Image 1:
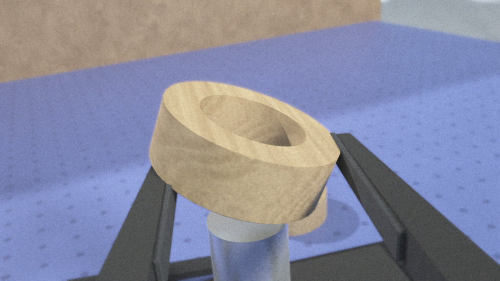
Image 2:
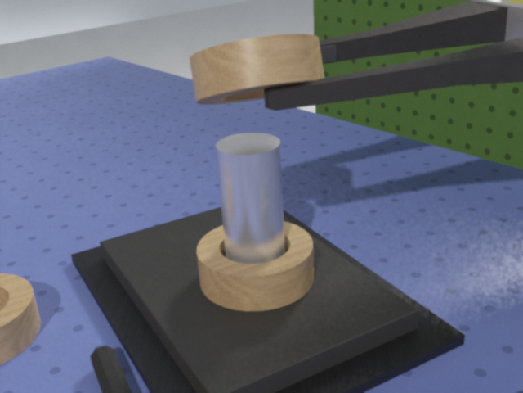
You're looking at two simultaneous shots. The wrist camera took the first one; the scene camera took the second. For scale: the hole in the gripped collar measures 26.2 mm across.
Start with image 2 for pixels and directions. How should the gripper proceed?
Tilt the gripped collar's top 5° to the right and 21° nearer to the camera, pivoting on its bottom. Shift the gripped collar 5 mm to the left. Then push it straight on.
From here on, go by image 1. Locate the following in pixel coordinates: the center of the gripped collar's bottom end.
(235, 170)
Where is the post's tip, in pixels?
(246, 217)
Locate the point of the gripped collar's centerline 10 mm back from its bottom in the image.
(248, 135)
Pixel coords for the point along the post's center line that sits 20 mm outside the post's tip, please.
(241, 151)
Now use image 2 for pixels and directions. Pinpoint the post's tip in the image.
(248, 143)
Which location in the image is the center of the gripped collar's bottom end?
(260, 93)
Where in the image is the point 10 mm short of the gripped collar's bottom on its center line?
(256, 63)
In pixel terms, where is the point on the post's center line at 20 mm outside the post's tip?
(244, 85)
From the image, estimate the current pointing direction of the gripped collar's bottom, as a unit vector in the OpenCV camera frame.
[0.15, 0.99, 0.06]
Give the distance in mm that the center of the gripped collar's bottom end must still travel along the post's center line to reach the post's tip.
17 mm
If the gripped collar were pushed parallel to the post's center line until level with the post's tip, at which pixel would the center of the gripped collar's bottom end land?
(263, 142)
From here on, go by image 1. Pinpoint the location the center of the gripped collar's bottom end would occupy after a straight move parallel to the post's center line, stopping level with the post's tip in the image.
(241, 228)
